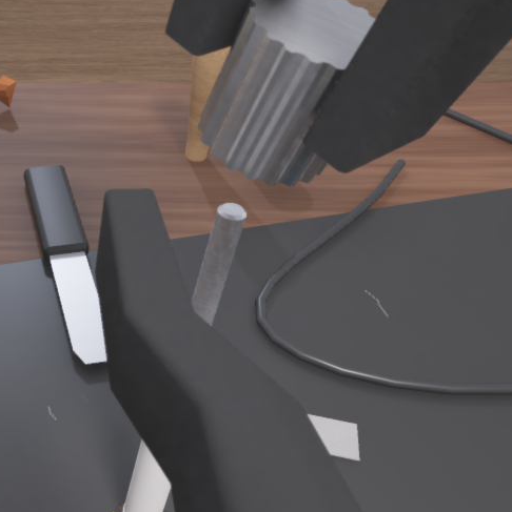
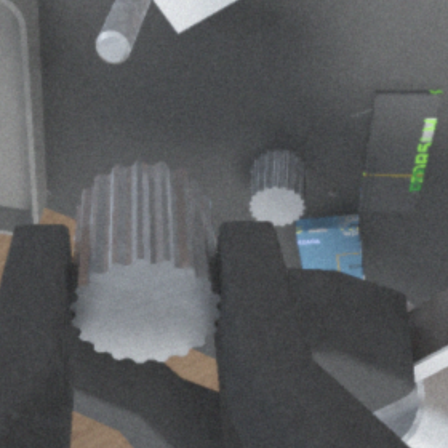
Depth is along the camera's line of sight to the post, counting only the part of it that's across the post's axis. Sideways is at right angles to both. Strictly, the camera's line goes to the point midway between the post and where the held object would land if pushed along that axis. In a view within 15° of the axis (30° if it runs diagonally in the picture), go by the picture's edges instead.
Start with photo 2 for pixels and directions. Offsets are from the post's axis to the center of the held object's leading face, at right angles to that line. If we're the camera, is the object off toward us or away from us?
away from us

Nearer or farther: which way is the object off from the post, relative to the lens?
Farther

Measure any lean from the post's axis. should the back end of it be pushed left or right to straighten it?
left

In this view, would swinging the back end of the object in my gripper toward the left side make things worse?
No

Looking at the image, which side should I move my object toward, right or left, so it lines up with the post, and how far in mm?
Left, 15.8 mm

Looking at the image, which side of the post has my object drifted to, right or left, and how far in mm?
Right, 15.8 mm

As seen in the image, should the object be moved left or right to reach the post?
Left
